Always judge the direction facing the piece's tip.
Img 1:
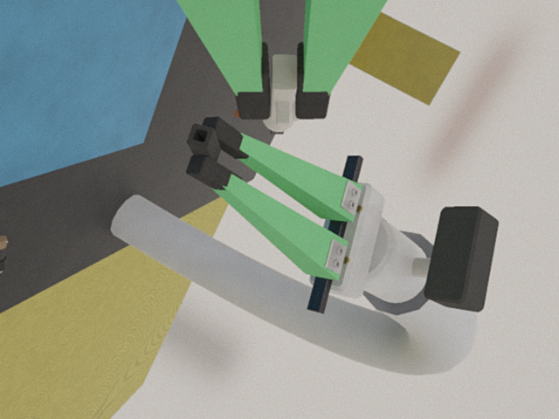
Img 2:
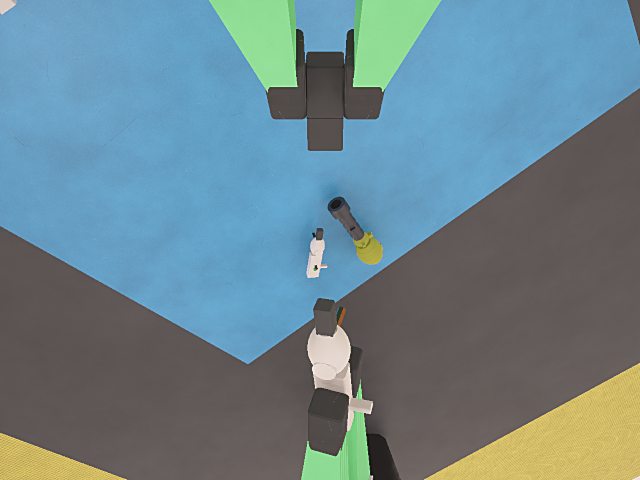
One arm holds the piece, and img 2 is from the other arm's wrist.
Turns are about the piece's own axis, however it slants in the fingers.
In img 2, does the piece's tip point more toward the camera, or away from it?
Toward
